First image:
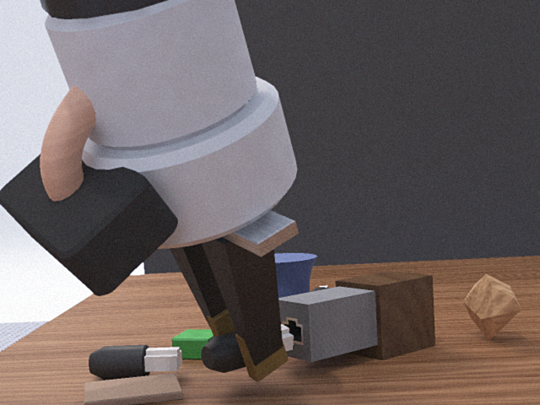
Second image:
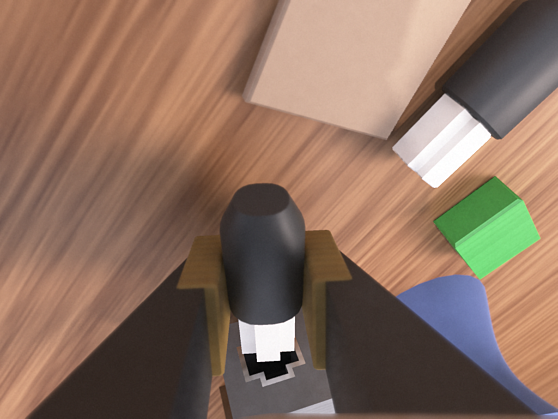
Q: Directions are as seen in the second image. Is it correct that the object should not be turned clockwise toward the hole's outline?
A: Yes

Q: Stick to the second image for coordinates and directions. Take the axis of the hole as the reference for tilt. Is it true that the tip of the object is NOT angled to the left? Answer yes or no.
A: no

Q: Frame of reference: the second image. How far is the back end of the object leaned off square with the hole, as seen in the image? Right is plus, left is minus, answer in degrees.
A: 2°

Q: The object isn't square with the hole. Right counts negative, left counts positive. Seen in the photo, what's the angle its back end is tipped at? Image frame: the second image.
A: -2°

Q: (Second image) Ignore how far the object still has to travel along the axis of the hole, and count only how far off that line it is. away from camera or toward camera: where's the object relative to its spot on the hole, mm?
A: away from camera, 1 mm

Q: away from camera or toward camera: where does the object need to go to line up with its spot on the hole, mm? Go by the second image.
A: toward camera, 1 mm

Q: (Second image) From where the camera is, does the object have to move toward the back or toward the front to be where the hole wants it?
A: front

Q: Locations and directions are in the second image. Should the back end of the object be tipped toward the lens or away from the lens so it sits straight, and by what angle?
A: Toward the lens, 3°

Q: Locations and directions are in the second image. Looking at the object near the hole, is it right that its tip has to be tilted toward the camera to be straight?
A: No
